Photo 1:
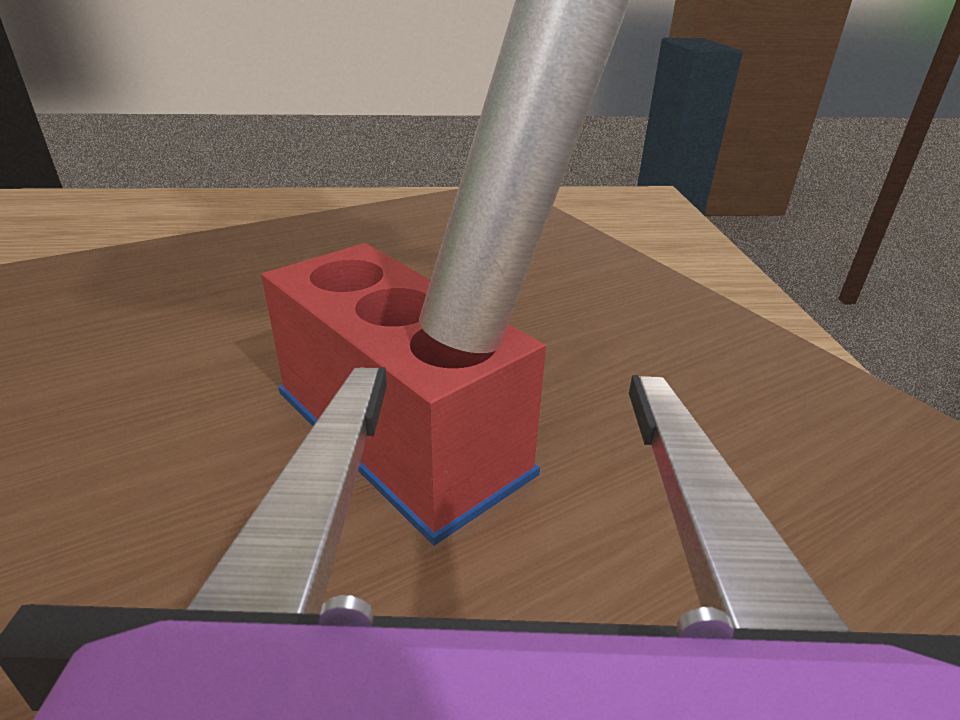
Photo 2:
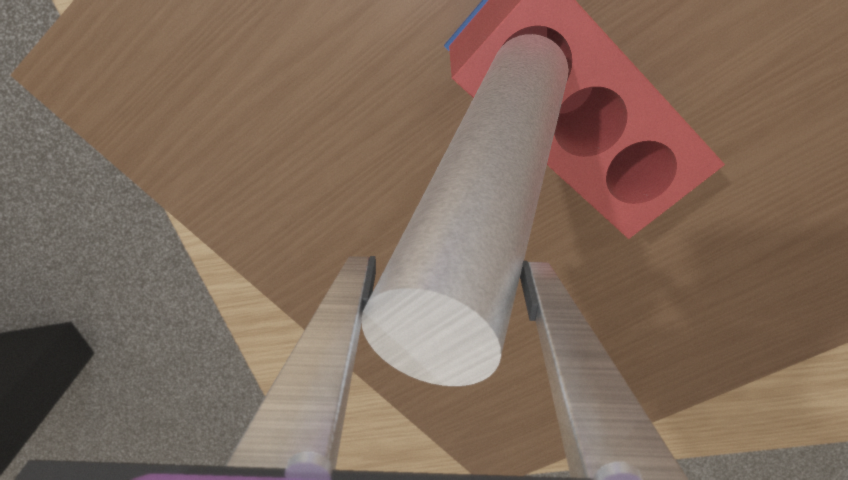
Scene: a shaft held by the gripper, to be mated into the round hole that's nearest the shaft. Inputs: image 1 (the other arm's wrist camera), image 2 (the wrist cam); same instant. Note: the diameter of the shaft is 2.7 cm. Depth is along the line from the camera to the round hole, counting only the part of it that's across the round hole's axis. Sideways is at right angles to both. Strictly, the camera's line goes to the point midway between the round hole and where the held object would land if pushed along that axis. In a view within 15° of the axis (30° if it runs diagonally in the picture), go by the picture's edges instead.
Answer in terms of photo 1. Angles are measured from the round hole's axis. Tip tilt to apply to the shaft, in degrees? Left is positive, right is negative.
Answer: -17°
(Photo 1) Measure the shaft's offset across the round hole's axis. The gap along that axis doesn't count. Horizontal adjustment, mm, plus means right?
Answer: -2.1 mm
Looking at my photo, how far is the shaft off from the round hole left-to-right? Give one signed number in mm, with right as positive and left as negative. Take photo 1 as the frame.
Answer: +2.1 mm
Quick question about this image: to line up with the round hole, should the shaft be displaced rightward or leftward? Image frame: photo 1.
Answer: It should be displaced leftward.
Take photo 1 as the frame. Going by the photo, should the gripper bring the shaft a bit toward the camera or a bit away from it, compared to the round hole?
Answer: A bit toward the camera, 0.8 mm.
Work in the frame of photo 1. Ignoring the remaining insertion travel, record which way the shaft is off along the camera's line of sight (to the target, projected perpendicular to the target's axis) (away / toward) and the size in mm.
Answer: Away, 0.8 mm
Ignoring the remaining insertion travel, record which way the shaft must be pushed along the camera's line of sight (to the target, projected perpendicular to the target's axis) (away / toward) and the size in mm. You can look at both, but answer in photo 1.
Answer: Toward, 0.8 mm
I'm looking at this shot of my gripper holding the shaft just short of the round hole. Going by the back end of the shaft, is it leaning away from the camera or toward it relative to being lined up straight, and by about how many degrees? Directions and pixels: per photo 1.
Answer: Away from the camera, 6°
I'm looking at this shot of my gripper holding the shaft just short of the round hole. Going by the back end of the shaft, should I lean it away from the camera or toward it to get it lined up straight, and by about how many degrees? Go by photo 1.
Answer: Toward the camera, 6°
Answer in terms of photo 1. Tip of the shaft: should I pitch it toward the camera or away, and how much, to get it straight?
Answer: Away, 6°
